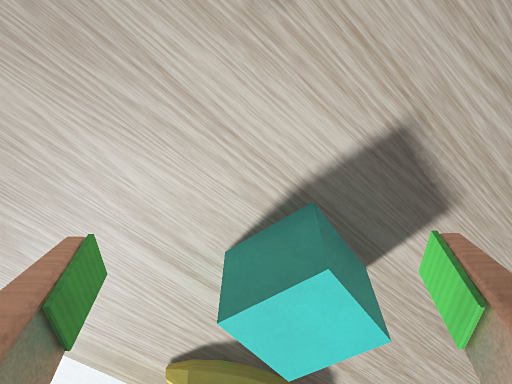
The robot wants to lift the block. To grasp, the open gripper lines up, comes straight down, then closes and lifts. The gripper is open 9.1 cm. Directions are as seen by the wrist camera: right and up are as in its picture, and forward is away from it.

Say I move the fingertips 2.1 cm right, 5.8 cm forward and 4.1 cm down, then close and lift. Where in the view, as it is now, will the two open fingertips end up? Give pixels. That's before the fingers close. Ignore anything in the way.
(205, 324) and (409, 323)

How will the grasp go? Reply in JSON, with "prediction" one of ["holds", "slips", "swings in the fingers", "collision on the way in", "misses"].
{"prediction": "holds"}
